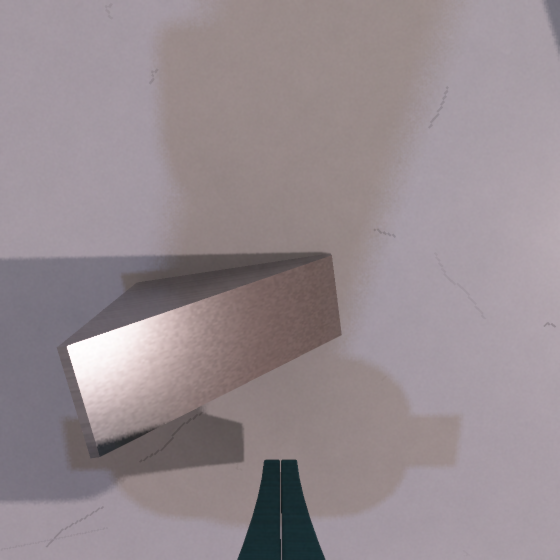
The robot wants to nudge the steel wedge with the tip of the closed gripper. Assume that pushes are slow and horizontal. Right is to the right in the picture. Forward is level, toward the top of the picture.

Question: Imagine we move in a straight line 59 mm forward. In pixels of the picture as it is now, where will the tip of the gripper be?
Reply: (280, 291)

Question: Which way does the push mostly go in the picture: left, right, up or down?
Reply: up

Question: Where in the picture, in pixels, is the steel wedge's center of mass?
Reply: (203, 331)

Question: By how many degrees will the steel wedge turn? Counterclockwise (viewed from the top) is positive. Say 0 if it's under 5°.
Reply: 46
